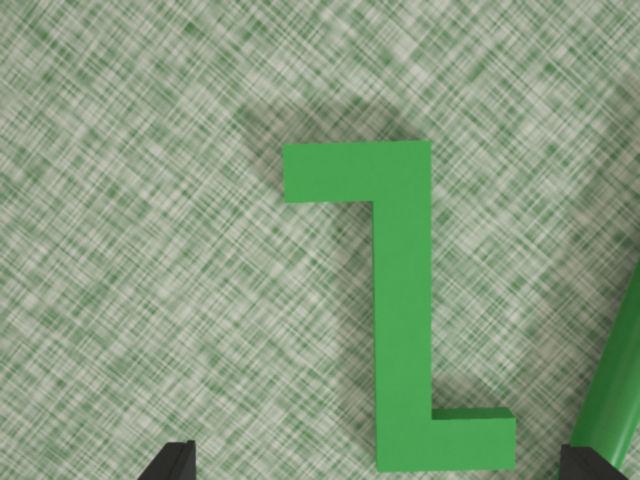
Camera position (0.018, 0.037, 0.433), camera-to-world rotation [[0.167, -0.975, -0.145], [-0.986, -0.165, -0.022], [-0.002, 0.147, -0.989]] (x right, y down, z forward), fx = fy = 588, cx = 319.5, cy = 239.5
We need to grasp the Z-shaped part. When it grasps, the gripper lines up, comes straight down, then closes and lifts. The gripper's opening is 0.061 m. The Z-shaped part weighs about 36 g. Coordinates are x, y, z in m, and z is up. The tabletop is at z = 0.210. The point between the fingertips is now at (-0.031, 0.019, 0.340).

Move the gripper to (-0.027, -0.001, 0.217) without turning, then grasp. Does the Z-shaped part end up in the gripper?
Yes.

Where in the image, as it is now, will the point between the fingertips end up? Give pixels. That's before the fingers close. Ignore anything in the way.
(401, 289)
